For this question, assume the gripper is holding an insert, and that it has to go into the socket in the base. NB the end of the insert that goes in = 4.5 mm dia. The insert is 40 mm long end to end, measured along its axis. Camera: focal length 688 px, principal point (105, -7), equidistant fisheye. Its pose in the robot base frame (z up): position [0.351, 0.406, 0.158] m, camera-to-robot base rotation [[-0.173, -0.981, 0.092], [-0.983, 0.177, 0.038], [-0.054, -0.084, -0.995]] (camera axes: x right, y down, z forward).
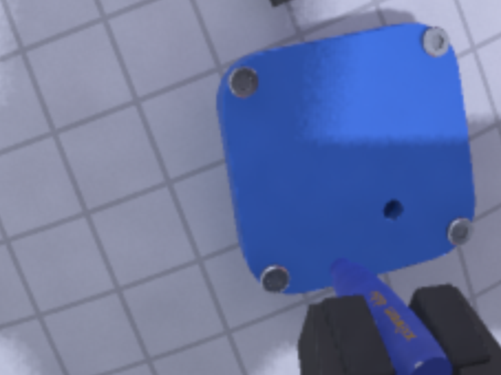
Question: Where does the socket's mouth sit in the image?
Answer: (393, 210)
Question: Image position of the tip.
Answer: (340, 267)
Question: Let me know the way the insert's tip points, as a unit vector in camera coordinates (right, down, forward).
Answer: [-0.01, -0.03, 1.00]
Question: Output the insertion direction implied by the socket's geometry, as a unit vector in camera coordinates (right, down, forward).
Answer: [0.05, 0.08, 1.00]
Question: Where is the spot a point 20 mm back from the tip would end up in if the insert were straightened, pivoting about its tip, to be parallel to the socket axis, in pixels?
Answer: (373, 303)
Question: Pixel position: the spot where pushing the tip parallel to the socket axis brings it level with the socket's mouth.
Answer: (313, 237)
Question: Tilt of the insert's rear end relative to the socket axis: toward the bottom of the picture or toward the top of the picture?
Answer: Down
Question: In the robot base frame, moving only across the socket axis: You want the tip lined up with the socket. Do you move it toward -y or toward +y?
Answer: -y
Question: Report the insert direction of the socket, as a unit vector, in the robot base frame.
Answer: [0.00, 0.00, -1.00]
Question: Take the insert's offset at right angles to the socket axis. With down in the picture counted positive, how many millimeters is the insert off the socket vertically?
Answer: 5 mm
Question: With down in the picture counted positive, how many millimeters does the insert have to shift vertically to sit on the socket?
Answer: -5 mm
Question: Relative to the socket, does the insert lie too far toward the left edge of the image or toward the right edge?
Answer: It lies too far toward the left edge.
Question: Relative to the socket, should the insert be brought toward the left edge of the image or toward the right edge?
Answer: It should be brought toward the right edge.
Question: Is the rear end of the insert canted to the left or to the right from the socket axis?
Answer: Right
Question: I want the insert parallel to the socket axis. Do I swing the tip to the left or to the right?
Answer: Right
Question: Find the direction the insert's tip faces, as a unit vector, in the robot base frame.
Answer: [0.12, 0.04, -0.99]
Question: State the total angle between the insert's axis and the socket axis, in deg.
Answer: 8
